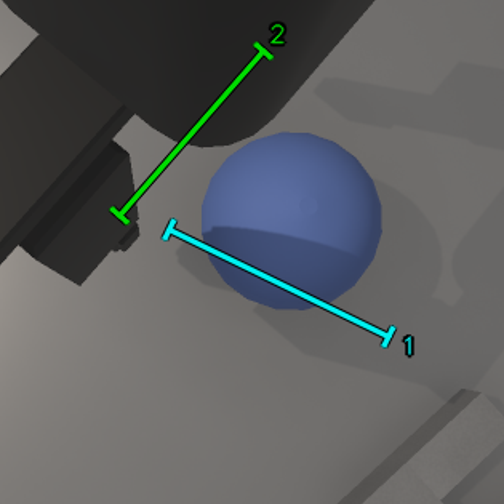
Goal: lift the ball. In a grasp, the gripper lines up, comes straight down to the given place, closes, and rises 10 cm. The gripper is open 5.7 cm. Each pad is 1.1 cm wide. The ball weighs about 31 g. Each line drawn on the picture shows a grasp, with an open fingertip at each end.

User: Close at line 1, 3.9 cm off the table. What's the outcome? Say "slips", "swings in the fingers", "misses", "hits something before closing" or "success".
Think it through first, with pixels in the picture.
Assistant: Open fingertips: (169, 229) and (388, 336)
Way in: clear.
The fingers overlap it by 0.3 cm from their tips.
They meet a corner or a slope.
That's too steep for friction to hold.
Answer: slips
